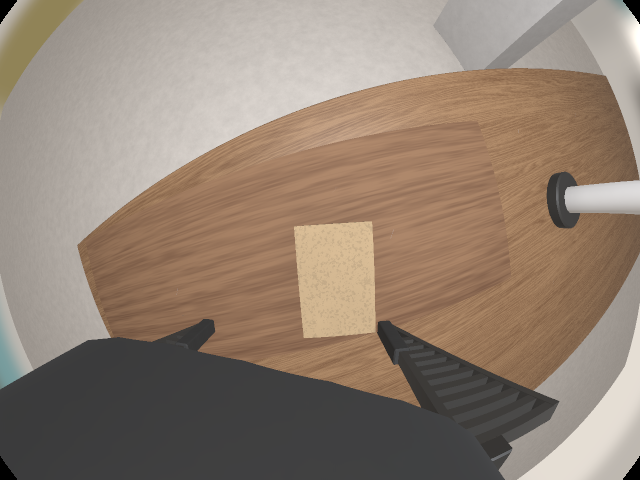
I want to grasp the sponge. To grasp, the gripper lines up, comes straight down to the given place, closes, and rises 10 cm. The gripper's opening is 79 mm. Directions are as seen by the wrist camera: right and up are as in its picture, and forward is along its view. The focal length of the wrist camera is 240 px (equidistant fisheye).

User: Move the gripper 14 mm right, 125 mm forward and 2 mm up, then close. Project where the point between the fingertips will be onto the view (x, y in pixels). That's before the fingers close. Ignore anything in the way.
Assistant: (321, 281)

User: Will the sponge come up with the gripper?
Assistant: No

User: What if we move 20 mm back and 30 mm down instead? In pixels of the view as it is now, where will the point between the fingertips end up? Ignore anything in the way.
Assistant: (291, 406)

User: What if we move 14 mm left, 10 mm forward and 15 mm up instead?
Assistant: (267, 293)
